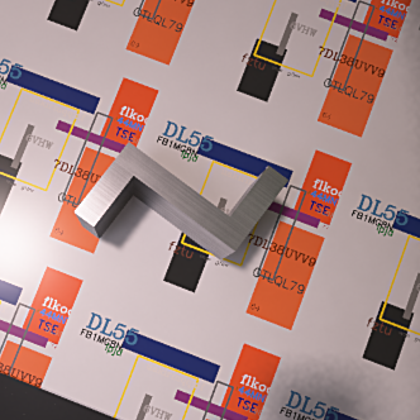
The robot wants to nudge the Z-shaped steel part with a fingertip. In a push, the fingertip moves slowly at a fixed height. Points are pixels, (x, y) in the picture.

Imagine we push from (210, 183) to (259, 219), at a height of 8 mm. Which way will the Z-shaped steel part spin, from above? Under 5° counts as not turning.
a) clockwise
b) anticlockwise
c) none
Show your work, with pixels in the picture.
In the picture, it goes mostly right.
The center of mass is at (177, 205). Projected to the push's height, it's at (175, 209).
The push's line passes above the center of mass.
Pushing right, above the center of mass, turns it clockwise.
Answer: a
